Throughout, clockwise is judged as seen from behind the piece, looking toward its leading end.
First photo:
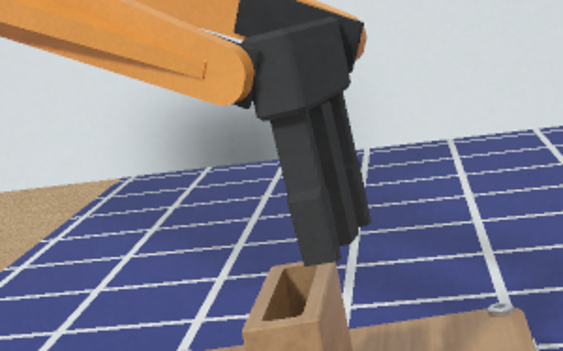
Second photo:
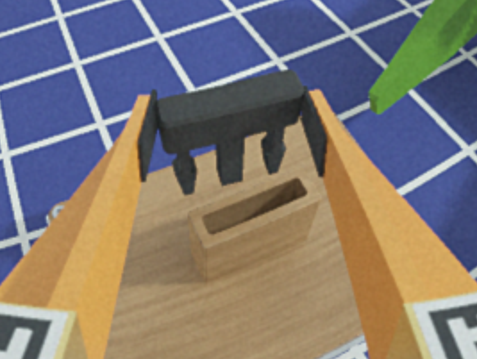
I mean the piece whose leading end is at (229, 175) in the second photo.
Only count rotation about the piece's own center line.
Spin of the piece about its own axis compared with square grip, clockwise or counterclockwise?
Counterclockwise

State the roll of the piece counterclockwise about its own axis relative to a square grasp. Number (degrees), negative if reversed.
14
